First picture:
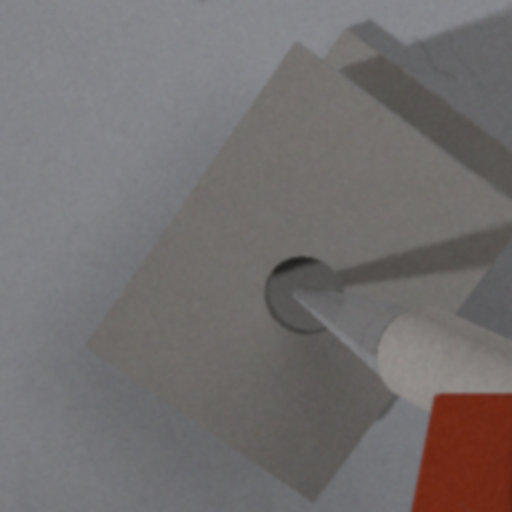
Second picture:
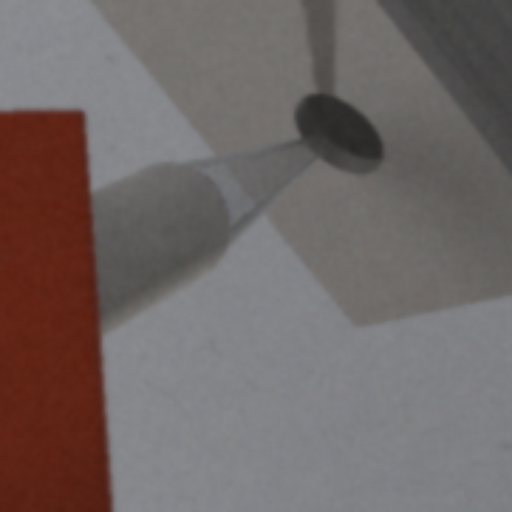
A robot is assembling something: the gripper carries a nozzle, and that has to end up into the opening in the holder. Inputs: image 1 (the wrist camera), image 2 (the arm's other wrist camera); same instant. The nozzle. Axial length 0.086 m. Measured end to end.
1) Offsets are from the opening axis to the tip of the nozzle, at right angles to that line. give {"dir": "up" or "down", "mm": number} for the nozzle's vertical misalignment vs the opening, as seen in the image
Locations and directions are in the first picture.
{"dir": "up", "mm": 0.6}
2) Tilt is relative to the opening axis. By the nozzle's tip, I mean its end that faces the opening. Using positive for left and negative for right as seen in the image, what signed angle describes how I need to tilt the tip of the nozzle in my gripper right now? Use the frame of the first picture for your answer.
-33.7°
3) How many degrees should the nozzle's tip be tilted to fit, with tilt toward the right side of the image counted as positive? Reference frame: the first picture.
33.7°
